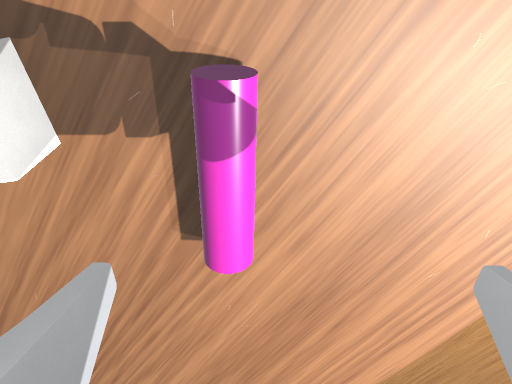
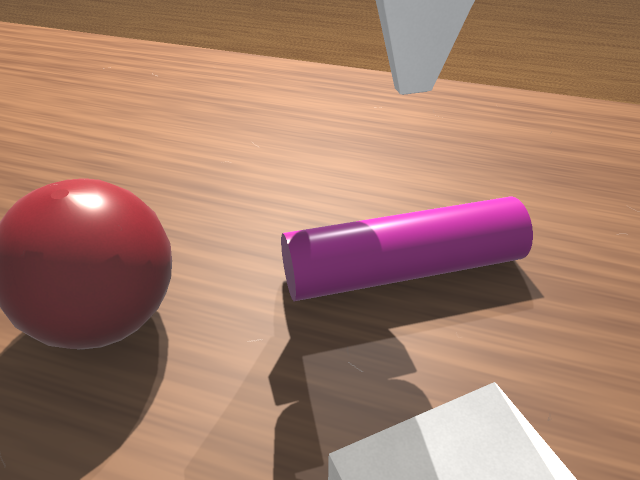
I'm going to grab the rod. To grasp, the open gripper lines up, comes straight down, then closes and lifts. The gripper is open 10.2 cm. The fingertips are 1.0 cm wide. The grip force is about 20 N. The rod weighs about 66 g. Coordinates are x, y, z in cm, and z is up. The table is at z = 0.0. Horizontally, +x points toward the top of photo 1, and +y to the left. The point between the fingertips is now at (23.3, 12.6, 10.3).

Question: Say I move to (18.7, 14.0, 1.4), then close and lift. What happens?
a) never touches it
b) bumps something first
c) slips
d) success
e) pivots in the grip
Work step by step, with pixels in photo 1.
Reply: Open fingertips: (161, 220) and (342, 221)
Their height above the table: 1.4 cm
Way in: clear.
The fingers overlap it by 1.6 cm from their tips.
Width at the pads: 3.0 cm
Once gripped, the pads press on it about 5° from head-on.
Weight: about 66 g
Center of mass: (227, 178), 2.8 cm horizontally from the middle of where it's gripped
The pads can hold that.
Answer: d

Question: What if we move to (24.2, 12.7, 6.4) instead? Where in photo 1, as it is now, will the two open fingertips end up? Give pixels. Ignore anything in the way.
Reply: (142, 180) and (425, 181)

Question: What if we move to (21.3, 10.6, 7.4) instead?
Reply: (203, 259) and (473, 261)

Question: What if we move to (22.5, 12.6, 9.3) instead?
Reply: (130, 272) and (453, 274)

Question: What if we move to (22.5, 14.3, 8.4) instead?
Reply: (87, 252) and (387, 254)

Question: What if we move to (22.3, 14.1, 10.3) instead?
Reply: (71, 299) and (415, 302)
